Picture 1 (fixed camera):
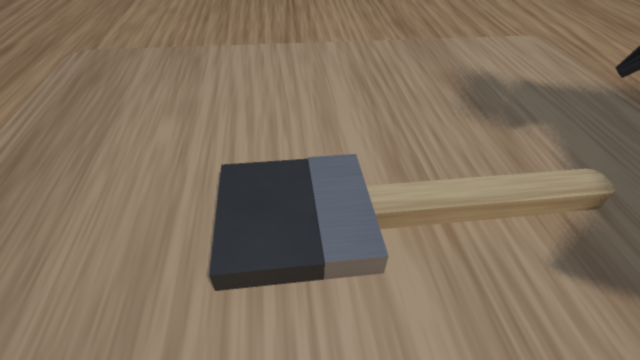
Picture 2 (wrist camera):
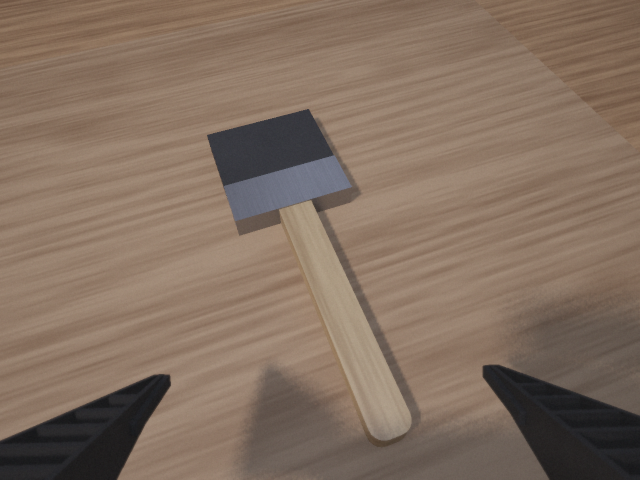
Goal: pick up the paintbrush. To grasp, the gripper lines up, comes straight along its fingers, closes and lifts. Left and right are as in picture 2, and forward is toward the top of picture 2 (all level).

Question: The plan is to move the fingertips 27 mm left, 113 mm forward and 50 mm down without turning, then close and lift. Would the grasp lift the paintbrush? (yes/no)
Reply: yes

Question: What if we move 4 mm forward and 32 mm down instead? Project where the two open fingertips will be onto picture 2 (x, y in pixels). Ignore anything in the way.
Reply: [196, 396] and [458, 389]

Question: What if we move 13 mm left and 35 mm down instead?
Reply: [161, 409] and [423, 402]

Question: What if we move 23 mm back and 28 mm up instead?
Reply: [121, 436] and [531, 425]

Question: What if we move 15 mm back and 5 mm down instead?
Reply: [166, 433] and [487, 424]
